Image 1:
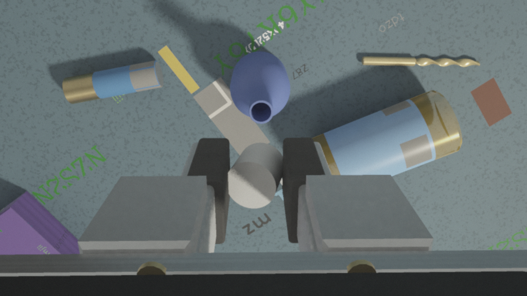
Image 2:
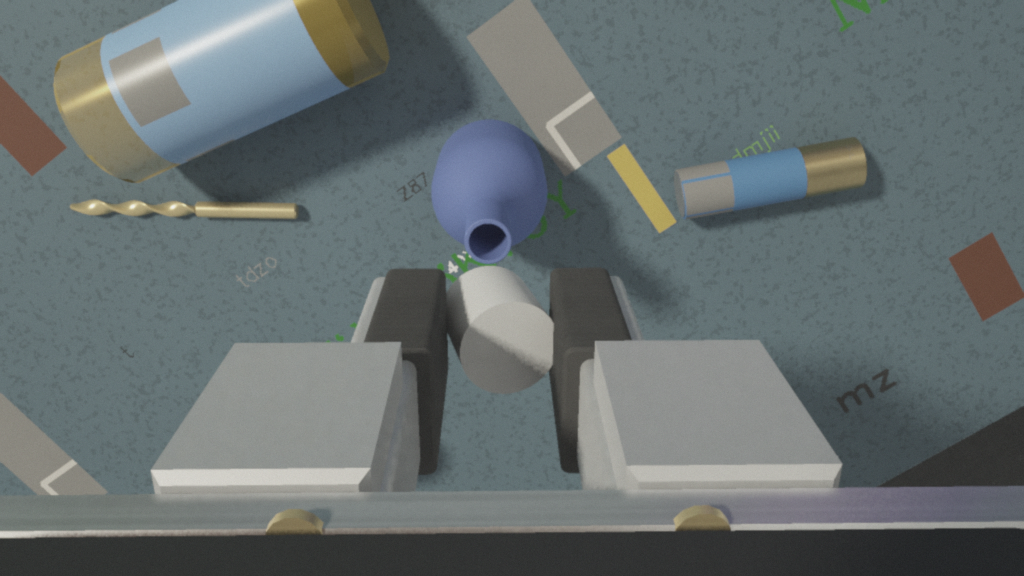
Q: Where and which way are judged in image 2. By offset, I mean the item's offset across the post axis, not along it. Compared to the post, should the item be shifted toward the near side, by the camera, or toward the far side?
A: Toward the far side, 4 mm.
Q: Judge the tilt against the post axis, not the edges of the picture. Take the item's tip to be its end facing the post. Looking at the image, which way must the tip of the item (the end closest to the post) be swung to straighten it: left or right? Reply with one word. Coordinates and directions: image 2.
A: right
